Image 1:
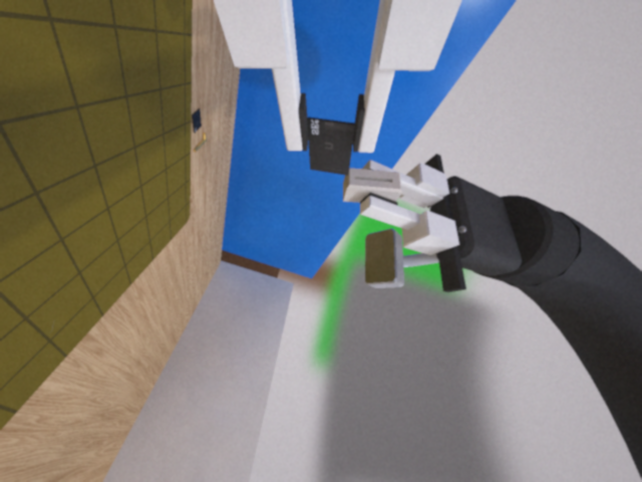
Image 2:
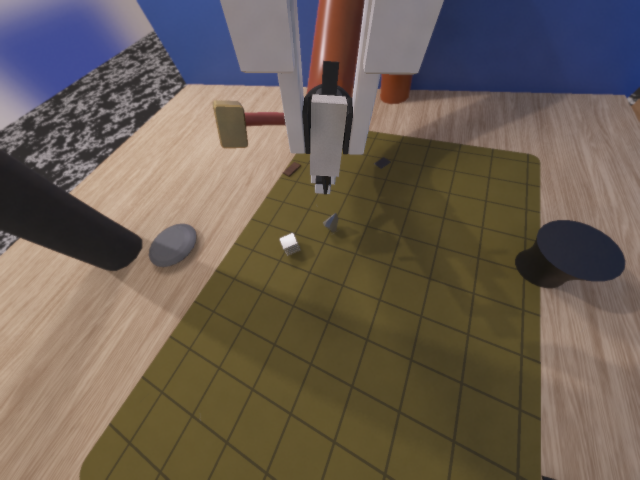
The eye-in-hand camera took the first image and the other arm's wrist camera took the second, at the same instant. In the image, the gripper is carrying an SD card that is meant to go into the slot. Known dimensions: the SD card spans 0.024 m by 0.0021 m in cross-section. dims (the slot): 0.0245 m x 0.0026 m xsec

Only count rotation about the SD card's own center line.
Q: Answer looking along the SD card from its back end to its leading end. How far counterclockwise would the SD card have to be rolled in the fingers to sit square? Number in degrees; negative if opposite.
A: 10
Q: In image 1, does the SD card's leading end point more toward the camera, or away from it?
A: away
